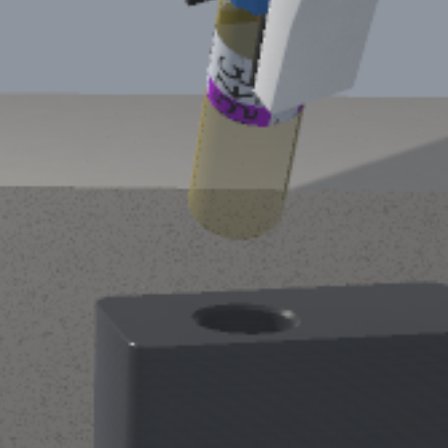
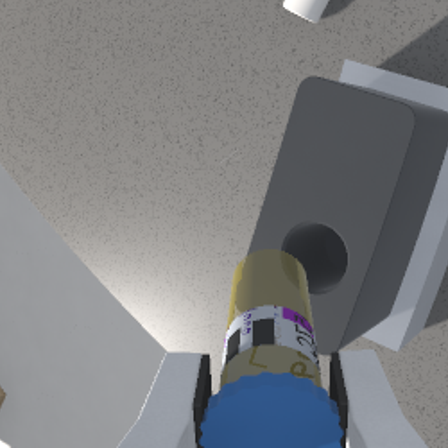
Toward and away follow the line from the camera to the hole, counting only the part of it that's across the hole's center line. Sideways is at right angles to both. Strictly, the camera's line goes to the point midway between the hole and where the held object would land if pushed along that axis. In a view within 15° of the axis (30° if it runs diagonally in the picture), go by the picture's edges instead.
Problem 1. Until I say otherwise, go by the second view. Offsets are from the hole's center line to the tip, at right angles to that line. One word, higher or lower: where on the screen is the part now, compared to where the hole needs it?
lower
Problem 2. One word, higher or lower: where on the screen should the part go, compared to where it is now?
higher
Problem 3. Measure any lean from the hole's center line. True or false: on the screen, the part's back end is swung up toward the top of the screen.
False
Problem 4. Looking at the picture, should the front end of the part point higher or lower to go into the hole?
lower
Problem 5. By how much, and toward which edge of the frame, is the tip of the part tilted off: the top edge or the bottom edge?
24.0° toward the top edge
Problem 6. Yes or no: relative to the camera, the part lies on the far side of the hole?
Yes
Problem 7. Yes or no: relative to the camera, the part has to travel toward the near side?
Yes
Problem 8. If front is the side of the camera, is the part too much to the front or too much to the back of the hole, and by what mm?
Too much to the back, 2.7 mm.
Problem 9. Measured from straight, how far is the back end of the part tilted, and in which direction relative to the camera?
24.2°, toward the camera
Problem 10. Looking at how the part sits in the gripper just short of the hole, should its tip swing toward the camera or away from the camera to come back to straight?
Its tip should swing 24.2° toward the camera.
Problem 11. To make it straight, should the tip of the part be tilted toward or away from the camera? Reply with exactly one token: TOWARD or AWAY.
TOWARD
